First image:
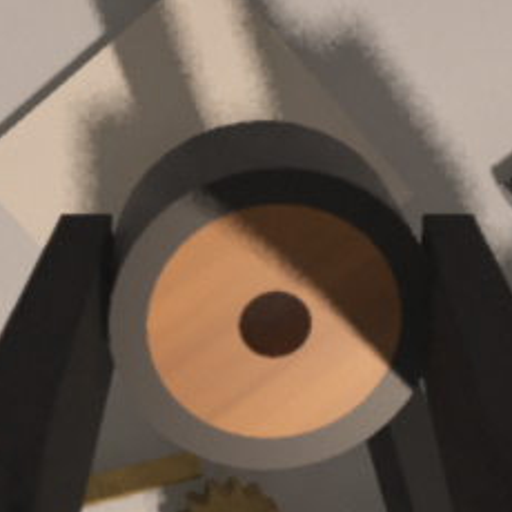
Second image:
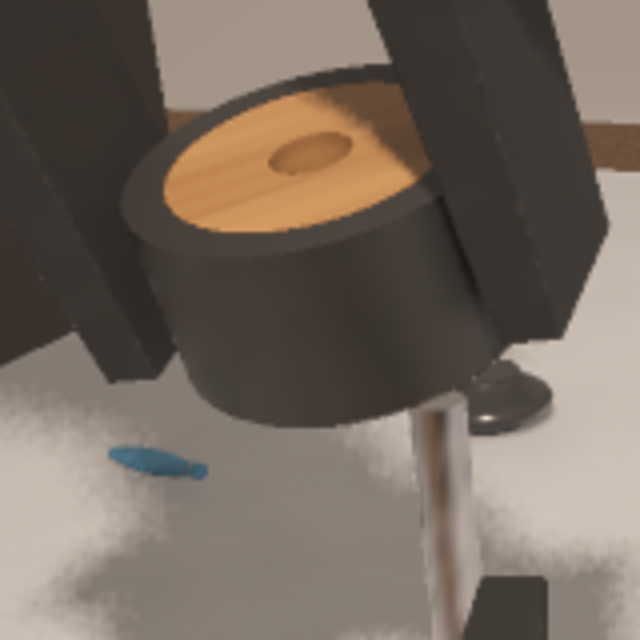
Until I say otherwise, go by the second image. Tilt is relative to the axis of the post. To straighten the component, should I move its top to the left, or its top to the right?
Top to the right
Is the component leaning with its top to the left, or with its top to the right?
Top to the left
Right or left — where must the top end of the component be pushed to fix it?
It must be pushed to the right.
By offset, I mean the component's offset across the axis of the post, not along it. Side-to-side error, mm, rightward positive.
-6.4 mm
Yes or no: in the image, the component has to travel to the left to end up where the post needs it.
No
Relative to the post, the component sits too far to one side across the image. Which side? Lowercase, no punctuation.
left
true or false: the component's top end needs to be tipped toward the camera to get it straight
false
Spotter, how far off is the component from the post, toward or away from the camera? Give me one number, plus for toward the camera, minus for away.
+2.7 mm
